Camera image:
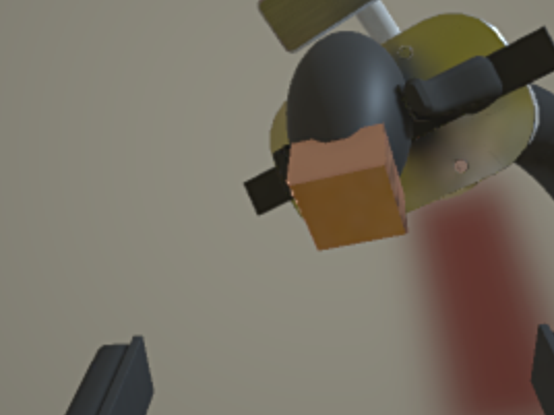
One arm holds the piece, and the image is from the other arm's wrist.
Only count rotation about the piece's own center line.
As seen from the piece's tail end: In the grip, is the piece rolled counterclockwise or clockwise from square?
counterclockwise
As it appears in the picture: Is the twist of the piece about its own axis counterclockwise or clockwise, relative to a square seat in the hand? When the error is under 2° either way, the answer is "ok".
clockwise
